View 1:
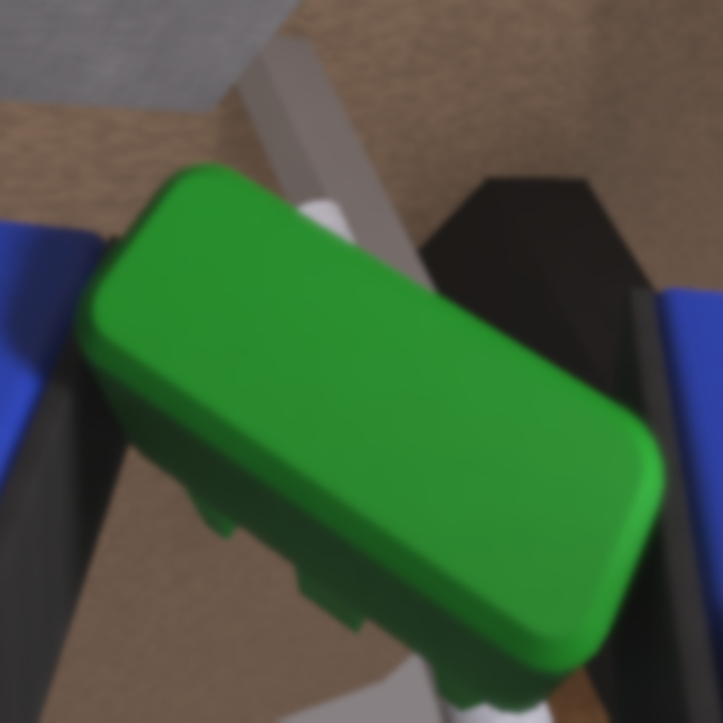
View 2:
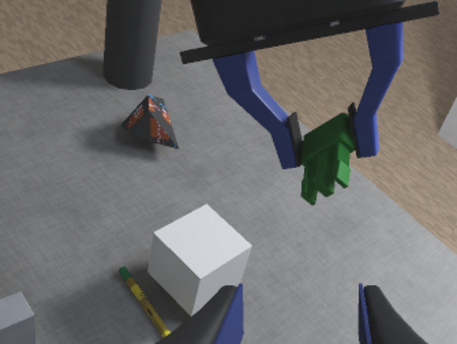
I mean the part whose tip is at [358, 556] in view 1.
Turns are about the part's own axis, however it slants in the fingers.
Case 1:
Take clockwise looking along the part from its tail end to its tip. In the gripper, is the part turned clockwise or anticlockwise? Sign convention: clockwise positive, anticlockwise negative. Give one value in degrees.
25
